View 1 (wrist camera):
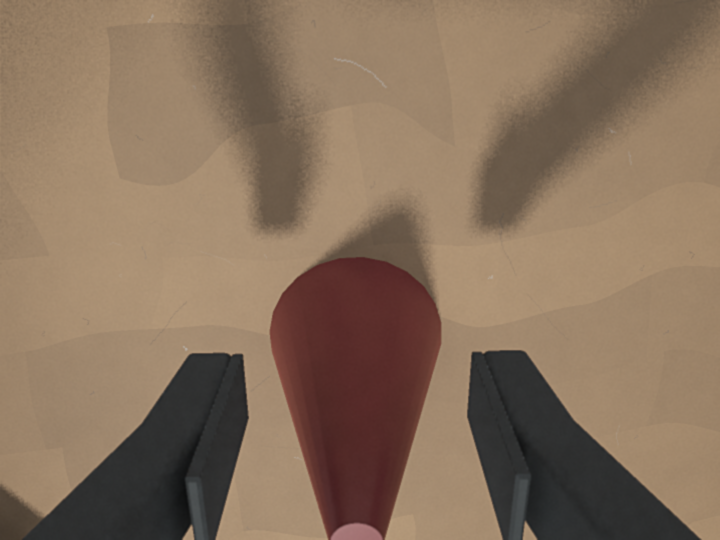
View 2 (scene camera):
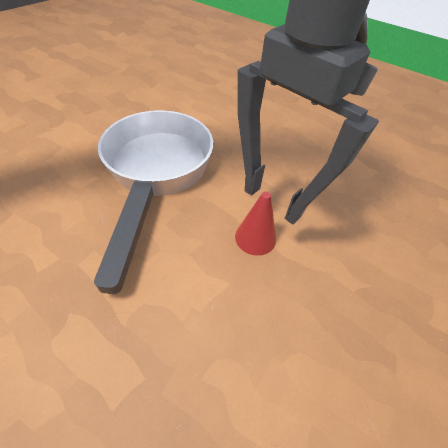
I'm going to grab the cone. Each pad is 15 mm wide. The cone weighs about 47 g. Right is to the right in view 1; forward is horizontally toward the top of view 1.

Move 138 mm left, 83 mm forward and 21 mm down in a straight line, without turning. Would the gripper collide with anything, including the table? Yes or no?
No
